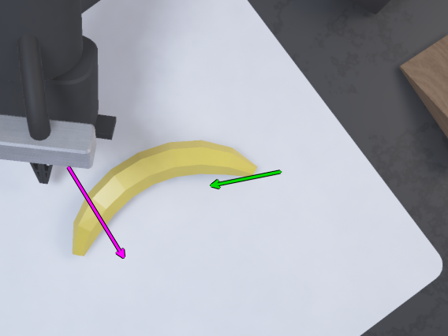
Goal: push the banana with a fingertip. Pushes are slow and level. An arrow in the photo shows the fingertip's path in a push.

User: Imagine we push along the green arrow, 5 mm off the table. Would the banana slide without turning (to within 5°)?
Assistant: Yes.
